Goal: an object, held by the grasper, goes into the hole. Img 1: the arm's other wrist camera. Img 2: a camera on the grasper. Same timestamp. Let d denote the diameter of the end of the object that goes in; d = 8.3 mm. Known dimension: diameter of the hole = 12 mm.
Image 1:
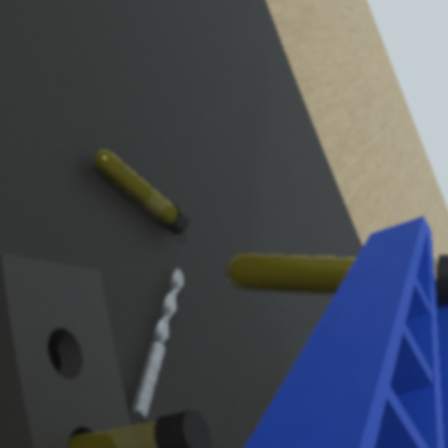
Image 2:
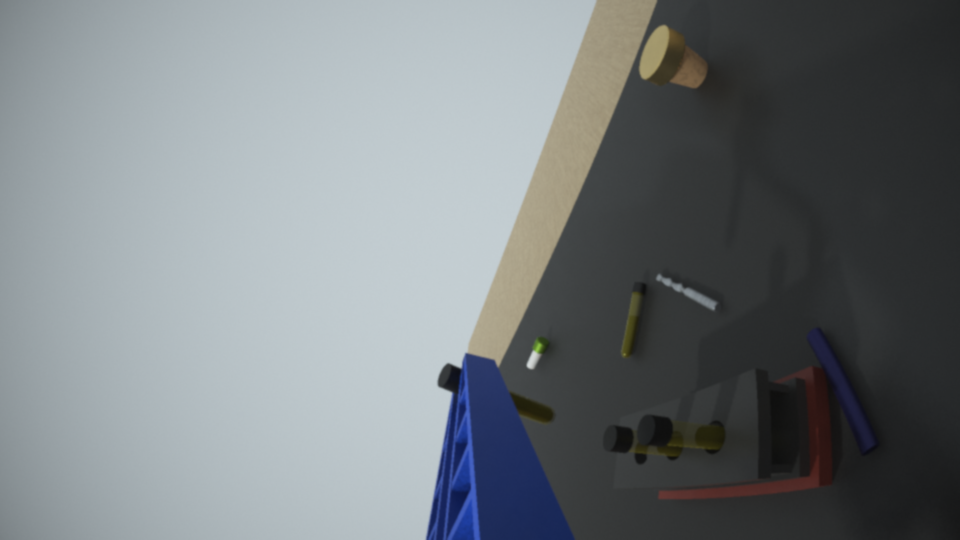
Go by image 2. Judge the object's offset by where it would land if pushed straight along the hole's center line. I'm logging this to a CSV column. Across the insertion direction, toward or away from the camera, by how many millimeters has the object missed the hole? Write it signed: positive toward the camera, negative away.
-12
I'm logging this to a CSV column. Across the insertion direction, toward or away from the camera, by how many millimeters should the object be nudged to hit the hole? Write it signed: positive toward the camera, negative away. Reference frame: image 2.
12
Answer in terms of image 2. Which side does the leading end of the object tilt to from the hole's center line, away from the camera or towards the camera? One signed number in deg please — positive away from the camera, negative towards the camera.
17
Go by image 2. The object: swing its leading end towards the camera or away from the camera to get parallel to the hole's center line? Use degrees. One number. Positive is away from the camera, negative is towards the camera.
-17
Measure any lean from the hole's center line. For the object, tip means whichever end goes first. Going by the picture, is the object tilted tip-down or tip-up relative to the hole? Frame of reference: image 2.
tip-down
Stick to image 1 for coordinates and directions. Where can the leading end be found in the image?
x=227, y=270
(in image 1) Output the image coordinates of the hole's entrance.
x=65, y=353
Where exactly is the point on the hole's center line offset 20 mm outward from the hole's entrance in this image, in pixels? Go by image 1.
x=133, y=336
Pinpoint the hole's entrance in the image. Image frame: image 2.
x=641, y=451
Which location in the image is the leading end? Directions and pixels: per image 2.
x=552, y=417
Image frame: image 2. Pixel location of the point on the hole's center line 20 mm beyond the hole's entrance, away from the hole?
x=603, y=446
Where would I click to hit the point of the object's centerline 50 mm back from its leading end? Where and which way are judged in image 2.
x=453, y=379
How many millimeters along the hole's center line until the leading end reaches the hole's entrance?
41 mm
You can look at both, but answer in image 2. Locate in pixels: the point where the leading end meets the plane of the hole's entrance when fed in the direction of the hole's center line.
x=631, y=430
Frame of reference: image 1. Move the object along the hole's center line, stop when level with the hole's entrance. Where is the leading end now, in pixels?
x=87, y=312
